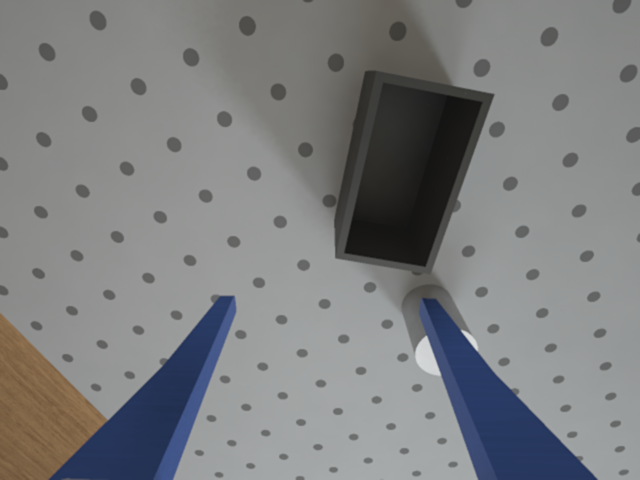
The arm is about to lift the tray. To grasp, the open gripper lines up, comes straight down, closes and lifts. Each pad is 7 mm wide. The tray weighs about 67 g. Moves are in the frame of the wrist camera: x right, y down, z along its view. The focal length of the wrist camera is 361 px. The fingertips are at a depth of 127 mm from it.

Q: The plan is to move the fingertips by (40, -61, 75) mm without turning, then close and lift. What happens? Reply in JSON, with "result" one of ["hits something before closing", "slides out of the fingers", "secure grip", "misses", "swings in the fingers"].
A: {"result": "secure grip"}
